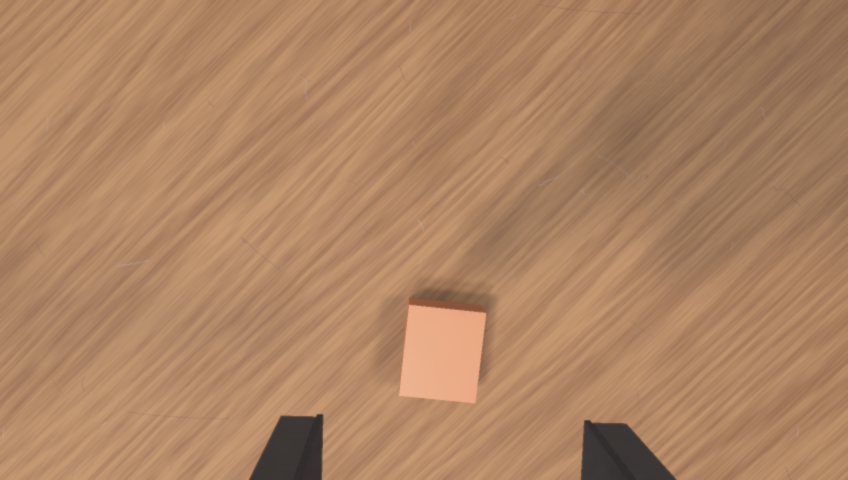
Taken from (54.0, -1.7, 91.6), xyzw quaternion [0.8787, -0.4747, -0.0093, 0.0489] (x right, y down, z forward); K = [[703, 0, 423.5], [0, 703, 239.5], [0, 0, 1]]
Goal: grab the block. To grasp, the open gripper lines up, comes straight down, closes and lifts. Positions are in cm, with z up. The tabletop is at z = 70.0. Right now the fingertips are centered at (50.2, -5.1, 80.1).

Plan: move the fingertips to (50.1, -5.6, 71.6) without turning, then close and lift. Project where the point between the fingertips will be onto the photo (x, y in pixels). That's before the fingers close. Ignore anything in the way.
(441, 359)

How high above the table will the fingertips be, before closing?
1.6 cm

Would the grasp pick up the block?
No

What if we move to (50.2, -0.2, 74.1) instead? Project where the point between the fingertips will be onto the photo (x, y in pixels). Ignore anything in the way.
(269, 265)

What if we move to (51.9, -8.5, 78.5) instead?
(638, 457)
